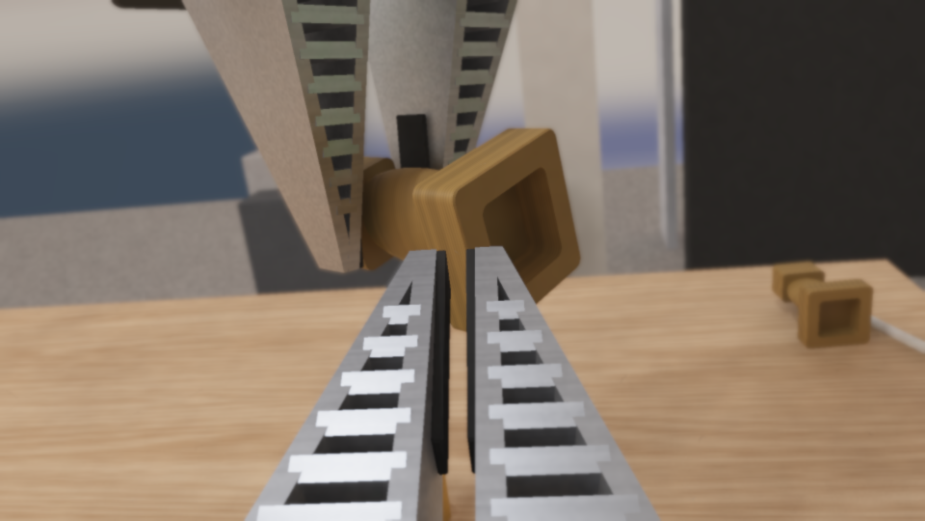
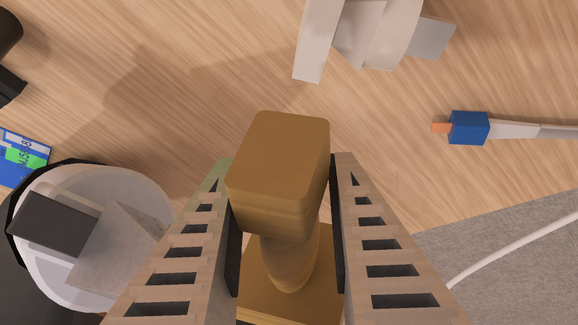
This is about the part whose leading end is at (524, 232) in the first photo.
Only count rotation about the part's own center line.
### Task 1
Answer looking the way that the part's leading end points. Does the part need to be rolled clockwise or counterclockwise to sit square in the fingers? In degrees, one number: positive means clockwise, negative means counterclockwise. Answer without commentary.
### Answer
-16.9
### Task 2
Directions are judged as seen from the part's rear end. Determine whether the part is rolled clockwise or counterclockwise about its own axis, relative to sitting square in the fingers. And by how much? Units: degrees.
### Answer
Clockwise, 16.9°
